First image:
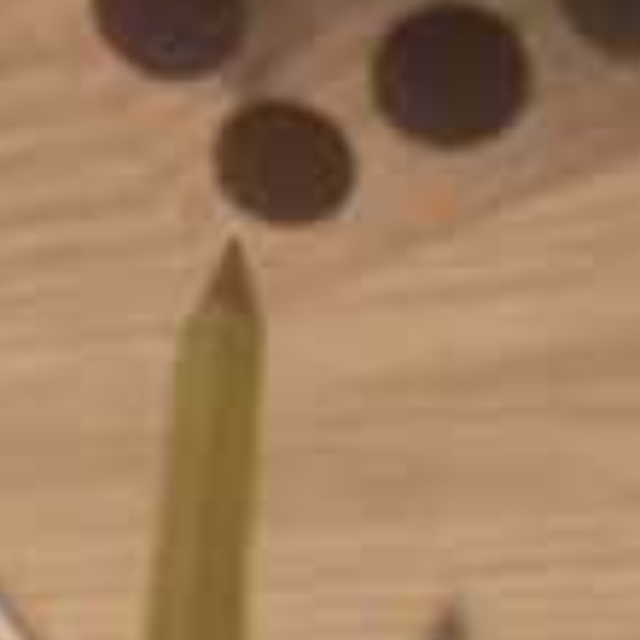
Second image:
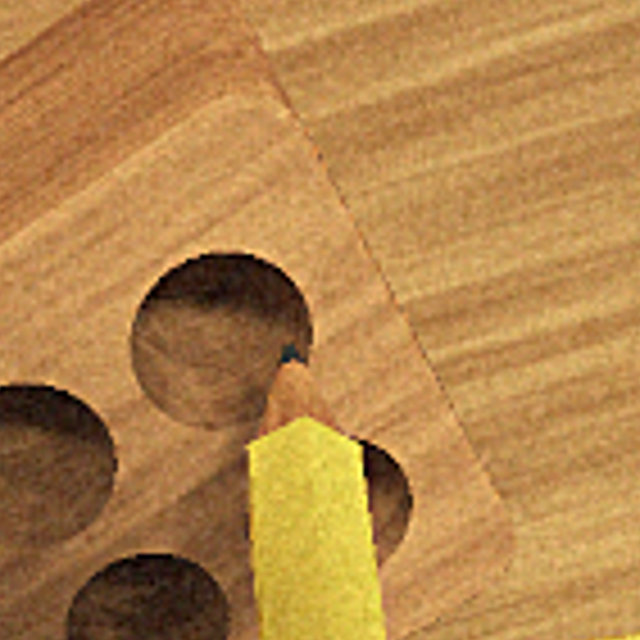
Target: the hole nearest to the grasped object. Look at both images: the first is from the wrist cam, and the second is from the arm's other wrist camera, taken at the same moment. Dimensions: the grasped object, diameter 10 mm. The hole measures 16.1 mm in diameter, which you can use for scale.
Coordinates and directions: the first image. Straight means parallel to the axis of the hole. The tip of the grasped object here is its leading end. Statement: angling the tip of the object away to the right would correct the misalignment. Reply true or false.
true
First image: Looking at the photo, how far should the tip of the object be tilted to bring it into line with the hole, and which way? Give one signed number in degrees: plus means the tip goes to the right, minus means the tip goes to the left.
7°
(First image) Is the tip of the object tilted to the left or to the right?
The tip is tilted to the left.
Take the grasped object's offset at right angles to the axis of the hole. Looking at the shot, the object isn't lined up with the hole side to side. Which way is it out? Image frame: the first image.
Left
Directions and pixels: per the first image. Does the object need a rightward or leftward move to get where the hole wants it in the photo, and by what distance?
Rightward, 2.9 mm
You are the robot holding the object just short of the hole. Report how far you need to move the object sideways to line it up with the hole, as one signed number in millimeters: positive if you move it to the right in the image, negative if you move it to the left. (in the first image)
+2.9 mm
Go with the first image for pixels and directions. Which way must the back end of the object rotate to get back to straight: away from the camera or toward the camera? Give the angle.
Away from the camera, 7°
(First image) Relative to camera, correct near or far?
Near
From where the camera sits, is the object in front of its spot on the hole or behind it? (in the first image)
behind
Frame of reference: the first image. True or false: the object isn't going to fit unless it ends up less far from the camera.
True
